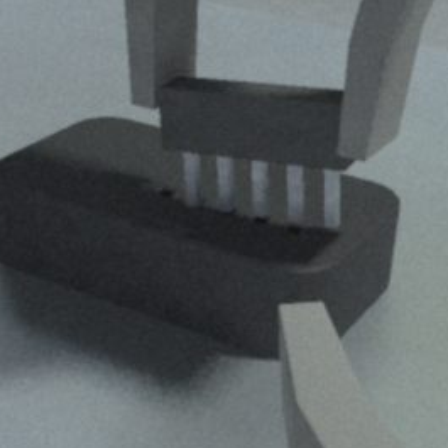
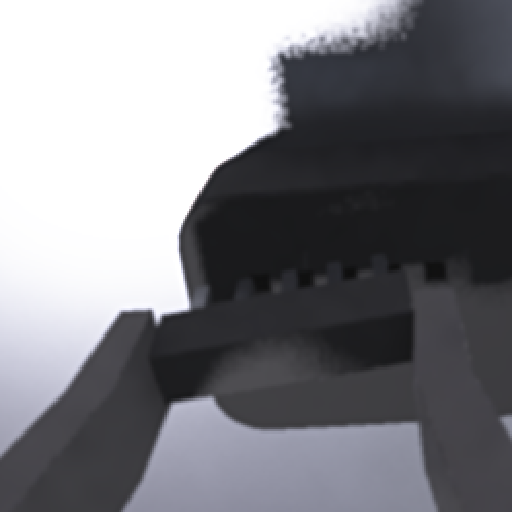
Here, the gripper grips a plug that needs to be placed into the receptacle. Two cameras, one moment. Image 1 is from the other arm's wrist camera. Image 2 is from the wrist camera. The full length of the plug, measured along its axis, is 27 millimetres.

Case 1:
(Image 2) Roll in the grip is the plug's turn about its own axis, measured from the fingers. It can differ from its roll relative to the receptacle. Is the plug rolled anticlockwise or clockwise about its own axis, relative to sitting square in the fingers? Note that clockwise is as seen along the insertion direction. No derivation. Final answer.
Anticlockwise
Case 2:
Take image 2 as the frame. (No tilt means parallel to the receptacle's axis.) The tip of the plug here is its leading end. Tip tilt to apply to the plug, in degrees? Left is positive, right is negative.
-5.4°
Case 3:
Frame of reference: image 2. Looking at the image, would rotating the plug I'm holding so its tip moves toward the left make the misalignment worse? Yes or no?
Yes
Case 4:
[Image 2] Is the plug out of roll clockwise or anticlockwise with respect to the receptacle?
Anticlockwise
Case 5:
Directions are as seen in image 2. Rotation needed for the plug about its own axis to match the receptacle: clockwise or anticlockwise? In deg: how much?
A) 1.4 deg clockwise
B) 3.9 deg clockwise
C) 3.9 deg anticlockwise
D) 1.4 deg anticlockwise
B
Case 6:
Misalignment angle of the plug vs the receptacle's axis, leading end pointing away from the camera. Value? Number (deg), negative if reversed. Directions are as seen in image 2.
2.4
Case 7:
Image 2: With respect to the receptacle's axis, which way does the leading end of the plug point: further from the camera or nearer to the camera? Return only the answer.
Further
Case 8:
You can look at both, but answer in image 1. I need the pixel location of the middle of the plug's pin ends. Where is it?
[261, 214]
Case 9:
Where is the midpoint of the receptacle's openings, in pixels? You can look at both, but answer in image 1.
[226, 208]
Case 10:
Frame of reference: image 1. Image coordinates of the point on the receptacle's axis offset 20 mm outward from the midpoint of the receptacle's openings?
[231, 122]
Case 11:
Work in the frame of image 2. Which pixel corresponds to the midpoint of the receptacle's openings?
[346, 278]
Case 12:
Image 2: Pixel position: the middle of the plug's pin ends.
[290, 276]
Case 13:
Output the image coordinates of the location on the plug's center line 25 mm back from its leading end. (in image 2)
[285, 351]
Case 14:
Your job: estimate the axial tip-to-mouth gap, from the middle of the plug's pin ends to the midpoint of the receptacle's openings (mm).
2 mm
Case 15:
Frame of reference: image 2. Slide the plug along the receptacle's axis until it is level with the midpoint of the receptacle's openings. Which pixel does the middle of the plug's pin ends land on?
[292, 270]
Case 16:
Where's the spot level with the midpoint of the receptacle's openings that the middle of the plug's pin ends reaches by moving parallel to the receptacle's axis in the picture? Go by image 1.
[260, 223]
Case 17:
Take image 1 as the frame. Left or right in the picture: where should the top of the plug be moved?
Right
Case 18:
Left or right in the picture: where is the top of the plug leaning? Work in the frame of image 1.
Left
